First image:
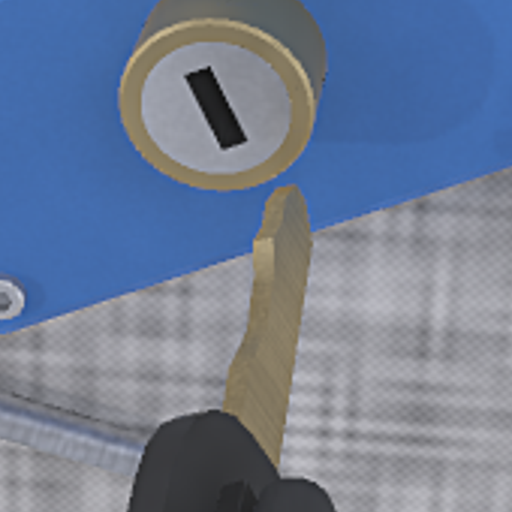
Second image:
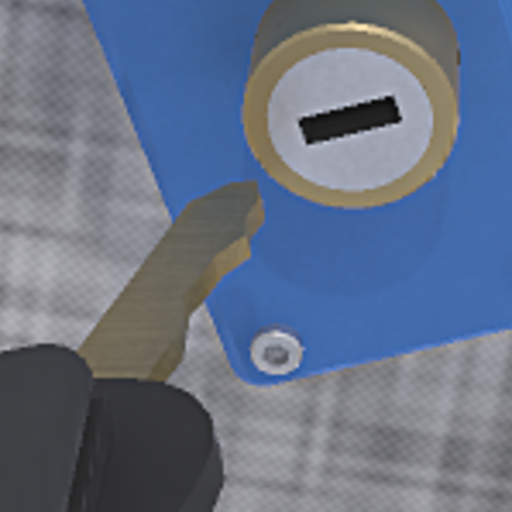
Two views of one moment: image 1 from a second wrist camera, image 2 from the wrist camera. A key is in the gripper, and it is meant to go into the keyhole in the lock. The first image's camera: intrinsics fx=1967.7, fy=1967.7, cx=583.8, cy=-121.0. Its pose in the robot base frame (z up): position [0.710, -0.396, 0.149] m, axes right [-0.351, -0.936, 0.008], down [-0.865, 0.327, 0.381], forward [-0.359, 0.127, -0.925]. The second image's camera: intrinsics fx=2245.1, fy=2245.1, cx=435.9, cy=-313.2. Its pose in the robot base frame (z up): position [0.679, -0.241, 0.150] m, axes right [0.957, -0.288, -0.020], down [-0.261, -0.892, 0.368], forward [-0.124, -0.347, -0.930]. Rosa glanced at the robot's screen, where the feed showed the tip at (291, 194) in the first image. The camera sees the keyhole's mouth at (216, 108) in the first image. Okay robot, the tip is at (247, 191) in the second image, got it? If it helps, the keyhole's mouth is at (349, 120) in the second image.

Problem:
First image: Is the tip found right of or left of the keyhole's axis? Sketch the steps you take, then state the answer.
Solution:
Tip at (291, 194), keyhole at (216, 108)
Gap along the axis ≈ 1.6 mm
Pushed straight in, it lands at (293, 185)
Its miss has a component of 95.4 px right
Scale that way ≈ 10.98 px/mm
Offset = 95.4 / 10.98 = 8.7 mm
Answer: Right
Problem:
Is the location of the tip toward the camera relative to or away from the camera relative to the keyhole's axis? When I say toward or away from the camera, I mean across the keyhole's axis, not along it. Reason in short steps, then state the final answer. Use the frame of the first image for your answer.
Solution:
The first image: tip at (291, 194), keyhole at (216, 108)
The second image: tip at (247, 191), keyhole at (349, 120)
Let g be the gap along the axis, d the offset away from the first image's camera, and s the offset to the right in the first image
s ≈ 8.7 mm
In the first image it looks 5.4 mm out along the axis: 0.51 g + 0.86 d - 0.04 s = 5.4
In the second image it looks 6.6 mm out along the axis: 0.54 g - 0.23 d + 0.81 s = 6.6
Solving: g = 1.6 mm, d = 5.7 mm
Answer: Away
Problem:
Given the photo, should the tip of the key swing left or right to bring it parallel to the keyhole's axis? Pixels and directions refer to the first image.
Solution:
Right
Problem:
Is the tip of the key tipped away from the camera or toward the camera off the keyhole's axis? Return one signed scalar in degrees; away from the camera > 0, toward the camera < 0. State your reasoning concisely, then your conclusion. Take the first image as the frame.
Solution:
Tip at (291, 194)
20 mm back along its center line: (260, 372)
If it were straight, that would be at (259, 322)
The difference has a component of 54.2 px away from the camera
At about 10.01 px/mm, that's 54.2 / 10.01 = 5.4 mm
Its rear end leans asin(5.4 / 20) = 16° that way, so its tip points toward the camera
Answer: -16
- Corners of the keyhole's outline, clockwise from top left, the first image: (183, 75), (210, 65), (248, 141), (222, 150)
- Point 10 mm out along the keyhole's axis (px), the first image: (197, 165)
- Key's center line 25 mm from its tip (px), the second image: (119, 370)
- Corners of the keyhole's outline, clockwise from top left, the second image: (296, 118), (393, 94), (403, 121), (306, 145)
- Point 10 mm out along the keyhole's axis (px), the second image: (342, 190)
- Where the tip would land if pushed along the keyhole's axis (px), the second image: (249, 180)
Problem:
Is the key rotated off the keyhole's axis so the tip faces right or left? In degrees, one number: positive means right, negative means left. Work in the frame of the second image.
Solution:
16
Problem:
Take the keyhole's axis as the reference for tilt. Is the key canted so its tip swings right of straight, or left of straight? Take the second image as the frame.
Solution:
Right
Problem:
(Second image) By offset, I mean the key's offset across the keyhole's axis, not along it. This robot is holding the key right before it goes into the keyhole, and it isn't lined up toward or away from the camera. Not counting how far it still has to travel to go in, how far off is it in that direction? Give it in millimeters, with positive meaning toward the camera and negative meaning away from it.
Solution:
-7.1 mm
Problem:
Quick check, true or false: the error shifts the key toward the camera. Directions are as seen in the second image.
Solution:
False
